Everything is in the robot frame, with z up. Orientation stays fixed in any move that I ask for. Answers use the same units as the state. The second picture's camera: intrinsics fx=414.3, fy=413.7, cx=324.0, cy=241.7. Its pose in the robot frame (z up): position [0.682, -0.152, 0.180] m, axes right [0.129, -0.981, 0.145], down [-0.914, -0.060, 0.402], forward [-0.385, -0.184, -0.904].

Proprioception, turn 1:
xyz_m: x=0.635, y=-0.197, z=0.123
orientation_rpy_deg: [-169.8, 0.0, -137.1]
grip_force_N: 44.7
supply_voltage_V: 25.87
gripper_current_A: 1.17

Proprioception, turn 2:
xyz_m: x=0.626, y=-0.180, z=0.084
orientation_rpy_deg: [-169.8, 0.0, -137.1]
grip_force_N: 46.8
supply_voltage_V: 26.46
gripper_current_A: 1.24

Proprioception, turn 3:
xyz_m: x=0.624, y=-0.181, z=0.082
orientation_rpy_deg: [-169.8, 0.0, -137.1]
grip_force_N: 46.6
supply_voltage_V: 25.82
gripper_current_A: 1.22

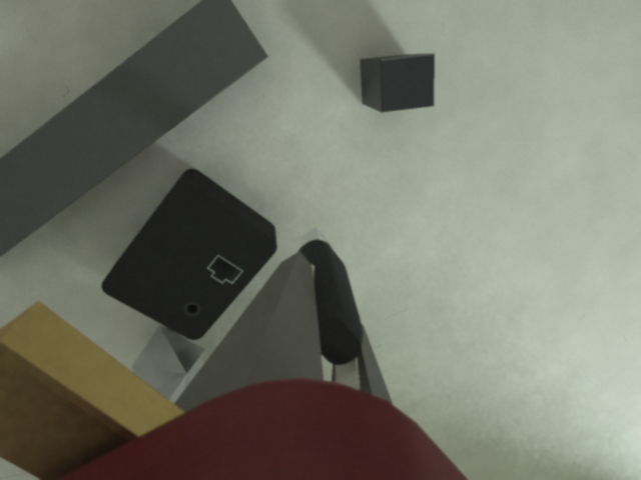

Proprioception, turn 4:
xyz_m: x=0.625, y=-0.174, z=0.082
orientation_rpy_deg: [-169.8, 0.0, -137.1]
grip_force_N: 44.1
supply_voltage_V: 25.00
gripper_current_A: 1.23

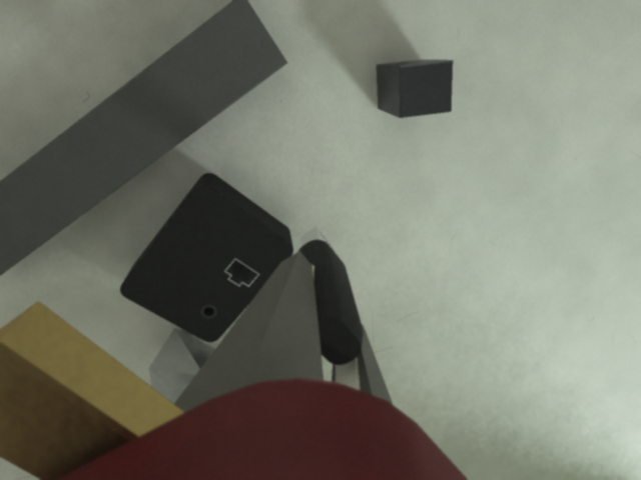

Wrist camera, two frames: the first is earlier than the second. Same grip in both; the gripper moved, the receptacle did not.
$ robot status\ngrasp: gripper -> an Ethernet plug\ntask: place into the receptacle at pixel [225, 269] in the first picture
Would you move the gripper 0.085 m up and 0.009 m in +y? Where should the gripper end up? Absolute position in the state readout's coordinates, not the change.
x=0.625, y=-0.165, z=0.167

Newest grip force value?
44.1 N
